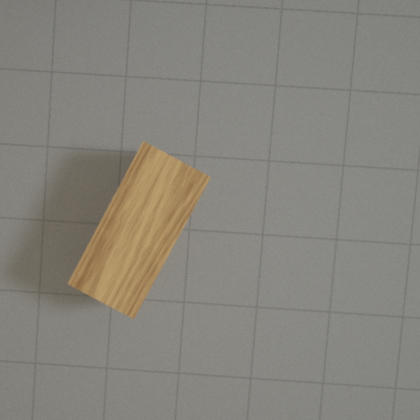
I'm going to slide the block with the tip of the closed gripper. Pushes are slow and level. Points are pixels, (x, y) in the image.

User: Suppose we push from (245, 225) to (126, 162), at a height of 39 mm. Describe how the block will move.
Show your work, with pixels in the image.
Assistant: In the image, it goes mostly left.
The center of mass is at (136, 228).
The push's line passes above the center of mass.
Pushing left, above the center of mass, turns it counterclockwise.
Answer: It slides, and turns counterclockwise by about 55° (seen from above).
